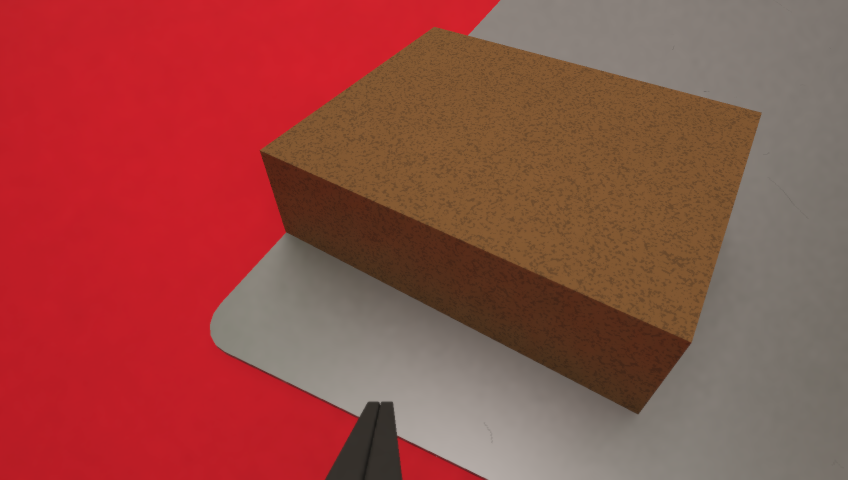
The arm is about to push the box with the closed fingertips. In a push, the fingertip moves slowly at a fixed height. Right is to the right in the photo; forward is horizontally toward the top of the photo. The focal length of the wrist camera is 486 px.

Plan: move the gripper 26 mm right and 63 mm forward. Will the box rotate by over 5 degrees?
No
